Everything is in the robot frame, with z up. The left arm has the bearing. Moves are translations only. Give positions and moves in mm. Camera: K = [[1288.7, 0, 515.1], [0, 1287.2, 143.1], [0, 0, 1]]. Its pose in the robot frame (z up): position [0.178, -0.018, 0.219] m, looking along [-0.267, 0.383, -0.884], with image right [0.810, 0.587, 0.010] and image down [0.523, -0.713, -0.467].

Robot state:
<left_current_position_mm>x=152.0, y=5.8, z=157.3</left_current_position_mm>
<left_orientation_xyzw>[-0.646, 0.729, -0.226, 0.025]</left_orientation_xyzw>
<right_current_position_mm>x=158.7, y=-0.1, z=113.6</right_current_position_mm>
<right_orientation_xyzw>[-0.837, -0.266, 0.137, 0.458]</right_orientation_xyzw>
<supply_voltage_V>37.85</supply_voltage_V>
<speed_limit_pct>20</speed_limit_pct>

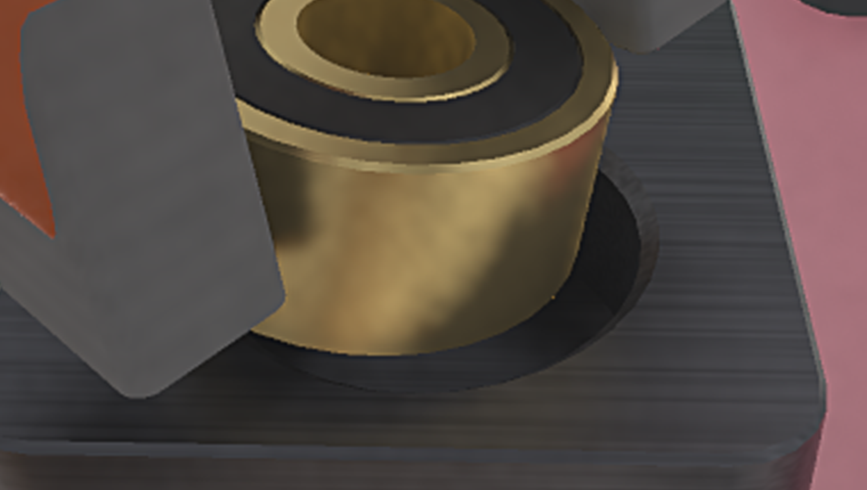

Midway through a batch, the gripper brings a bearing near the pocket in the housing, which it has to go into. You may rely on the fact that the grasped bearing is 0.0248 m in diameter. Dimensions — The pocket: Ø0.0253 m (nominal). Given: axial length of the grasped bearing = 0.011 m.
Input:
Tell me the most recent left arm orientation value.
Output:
[-0.646, 0.729, -0.226, 0.025]
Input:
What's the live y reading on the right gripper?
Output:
-0.1
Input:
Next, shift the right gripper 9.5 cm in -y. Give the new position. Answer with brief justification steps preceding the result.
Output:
Now at x=158.7, y=-0.1, z=113.6
Move by x=0.0, y=-95.0, z=0.0
x: 158.7 + 0.0 = 158.7
y: -0.1 - 95.0 = -95.1
z: 113.6 + 0.0 = 113.6
Answer: x=158.7, y=-95.1, z=113.6
